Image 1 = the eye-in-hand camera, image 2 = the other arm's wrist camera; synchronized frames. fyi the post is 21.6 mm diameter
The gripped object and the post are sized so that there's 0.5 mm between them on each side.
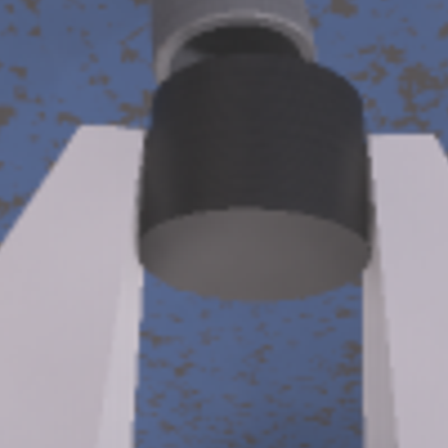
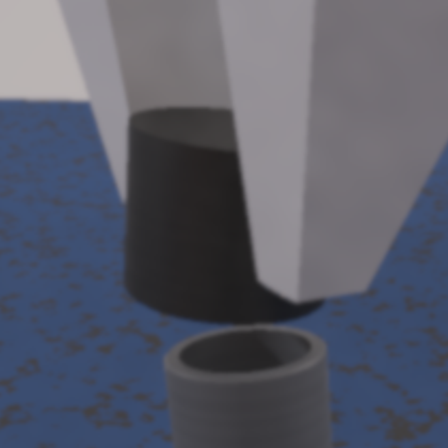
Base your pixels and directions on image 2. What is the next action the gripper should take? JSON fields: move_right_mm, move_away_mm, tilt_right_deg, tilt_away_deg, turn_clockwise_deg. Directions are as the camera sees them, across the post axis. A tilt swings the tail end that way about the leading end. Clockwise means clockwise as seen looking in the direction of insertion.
{"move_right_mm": 1.8, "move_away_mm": -1.1, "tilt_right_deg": -8, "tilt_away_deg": 4, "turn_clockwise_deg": 0}
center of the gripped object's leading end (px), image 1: (257, 111)
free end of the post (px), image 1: (235, 68)
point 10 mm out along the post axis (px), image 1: (243, 127)
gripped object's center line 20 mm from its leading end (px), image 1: (253, 251)
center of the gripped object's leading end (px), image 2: (226, 288)
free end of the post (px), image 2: (245, 350)
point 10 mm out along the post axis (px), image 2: (239, 277)
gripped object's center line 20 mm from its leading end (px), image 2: (237, 137)
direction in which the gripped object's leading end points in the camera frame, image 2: [-0.12, 0.92, 0.37]
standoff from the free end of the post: 8 mm
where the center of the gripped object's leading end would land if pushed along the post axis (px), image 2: (231, 348)
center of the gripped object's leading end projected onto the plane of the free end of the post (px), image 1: (250, 62)
